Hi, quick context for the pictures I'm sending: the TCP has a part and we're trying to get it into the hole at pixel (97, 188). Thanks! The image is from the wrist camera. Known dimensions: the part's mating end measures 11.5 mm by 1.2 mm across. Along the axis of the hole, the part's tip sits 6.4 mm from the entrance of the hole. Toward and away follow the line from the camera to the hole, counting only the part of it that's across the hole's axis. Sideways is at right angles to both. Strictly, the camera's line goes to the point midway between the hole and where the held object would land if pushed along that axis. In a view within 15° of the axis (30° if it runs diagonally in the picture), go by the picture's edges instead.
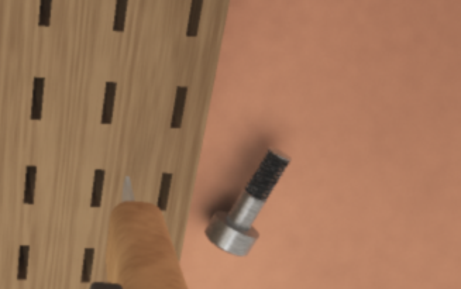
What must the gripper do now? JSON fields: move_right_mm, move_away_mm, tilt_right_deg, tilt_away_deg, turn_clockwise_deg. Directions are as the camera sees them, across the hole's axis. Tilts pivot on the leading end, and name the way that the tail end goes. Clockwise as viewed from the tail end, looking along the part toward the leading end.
{"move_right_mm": -8.2, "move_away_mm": -0.2, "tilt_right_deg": 3, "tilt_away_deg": 11, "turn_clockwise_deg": 0}
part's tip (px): (123, 187)
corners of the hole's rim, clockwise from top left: (94, 169), (105, 169), (100, 207), (90, 207)
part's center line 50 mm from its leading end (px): (132, 231)
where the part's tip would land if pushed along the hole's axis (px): (120, 180)
